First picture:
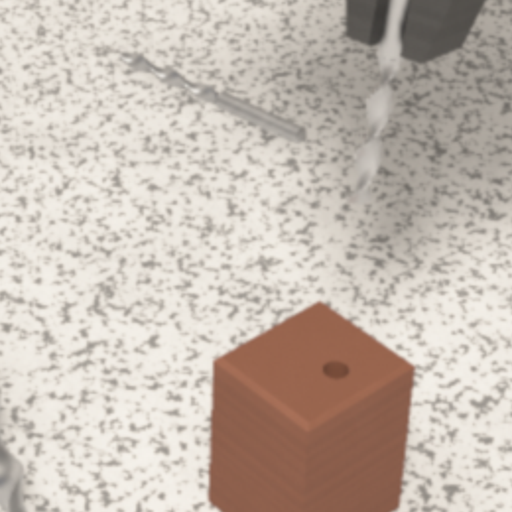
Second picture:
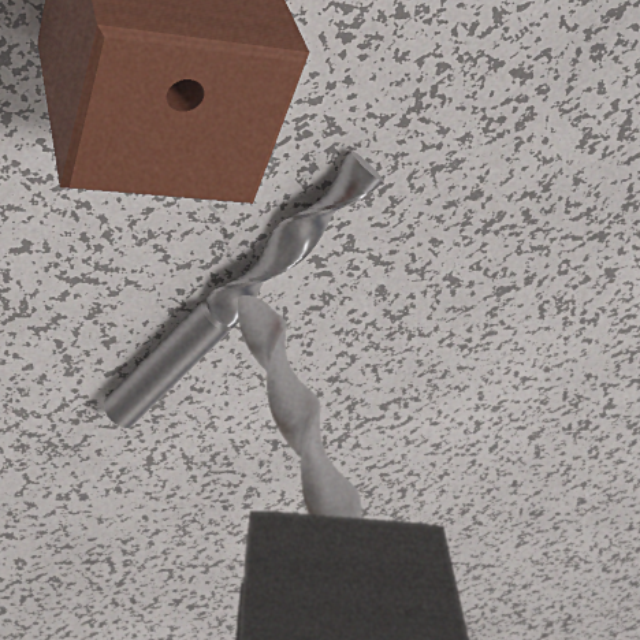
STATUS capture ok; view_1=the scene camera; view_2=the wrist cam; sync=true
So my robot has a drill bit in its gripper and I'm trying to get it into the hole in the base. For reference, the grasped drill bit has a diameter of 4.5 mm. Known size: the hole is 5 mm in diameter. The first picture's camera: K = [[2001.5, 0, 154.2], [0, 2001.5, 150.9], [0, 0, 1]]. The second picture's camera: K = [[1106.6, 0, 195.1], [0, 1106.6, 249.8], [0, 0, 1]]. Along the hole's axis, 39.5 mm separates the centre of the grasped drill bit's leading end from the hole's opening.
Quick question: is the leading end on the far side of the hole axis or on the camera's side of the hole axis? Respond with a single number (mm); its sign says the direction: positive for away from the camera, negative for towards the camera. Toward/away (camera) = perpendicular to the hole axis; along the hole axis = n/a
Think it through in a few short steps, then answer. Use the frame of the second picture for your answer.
The second picture: leading end at (255, 306), hole at (185, 95)
The first picture: leading end at (358, 199), hole at (335, 369)
Let g be the gap along the axis, d the offset away from the second picture's camera, and s the offset to the right in the second picture
s ≈ 0.4 mm
In the second picture it looks 22.2 mm out along the axis: 0.6 g + 0.8 d = 22.2
In the first picture it looks 1.5 mm across the axis (right is positive): -0.97 d - 0.23 s = 1.5
Solving: g = 39.2 mm, d = -1.6 mm
Final answer: -1.6
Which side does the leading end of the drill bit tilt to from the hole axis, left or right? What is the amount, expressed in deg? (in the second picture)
Left, 3 degrees
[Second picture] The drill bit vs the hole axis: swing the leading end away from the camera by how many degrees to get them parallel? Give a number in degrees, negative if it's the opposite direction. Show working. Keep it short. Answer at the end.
If it were straight, the drill bit would be seen about 48° from end-on
It's seen about 42° from end-on
Its tail end leans 48 - 42 = 6° towards the camera, so its leading end points away from the camera
Final answer: -6
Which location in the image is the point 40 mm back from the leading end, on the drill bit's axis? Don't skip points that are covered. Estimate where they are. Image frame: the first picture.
(399, 12)
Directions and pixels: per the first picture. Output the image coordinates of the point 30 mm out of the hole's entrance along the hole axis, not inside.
(346, 240)
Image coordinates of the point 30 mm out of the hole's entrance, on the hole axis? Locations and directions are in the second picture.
(234, 254)
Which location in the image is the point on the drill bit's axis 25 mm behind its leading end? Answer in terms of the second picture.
(329, 492)
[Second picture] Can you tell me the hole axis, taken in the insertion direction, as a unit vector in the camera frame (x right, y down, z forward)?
[-0.19, -0.67, 0.72]
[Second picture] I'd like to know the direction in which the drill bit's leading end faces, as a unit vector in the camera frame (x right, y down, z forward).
[-0.20, -0.58, 0.79]
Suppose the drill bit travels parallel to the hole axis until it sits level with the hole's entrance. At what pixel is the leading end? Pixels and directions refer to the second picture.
(185, 84)
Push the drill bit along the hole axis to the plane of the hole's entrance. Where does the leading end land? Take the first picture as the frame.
(343, 373)
